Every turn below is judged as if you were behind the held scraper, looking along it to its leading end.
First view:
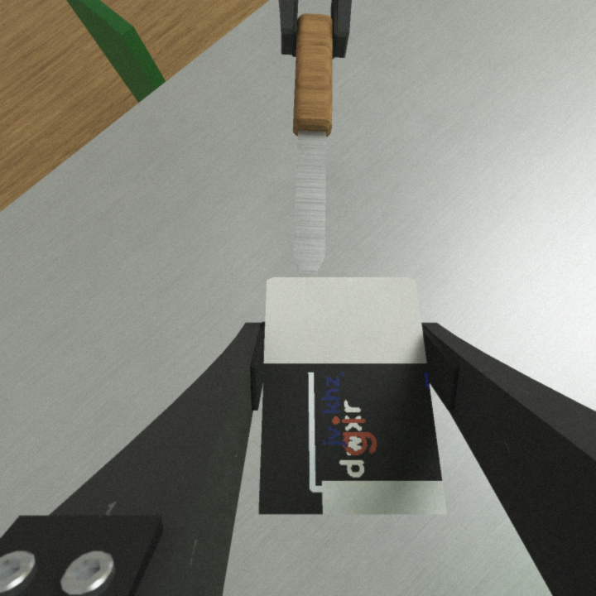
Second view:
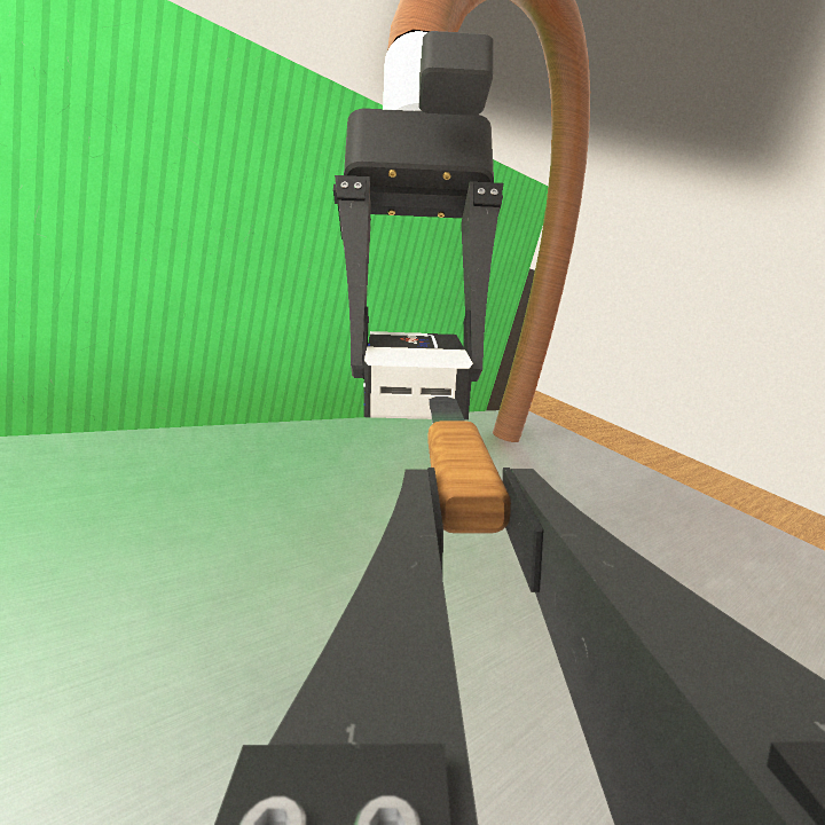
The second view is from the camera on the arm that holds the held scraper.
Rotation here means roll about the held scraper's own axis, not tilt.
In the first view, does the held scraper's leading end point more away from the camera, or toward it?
Toward

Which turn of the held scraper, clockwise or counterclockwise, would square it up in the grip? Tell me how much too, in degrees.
0 deg

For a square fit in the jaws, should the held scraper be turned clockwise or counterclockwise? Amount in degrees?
0 deg

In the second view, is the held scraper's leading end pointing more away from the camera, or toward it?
Away
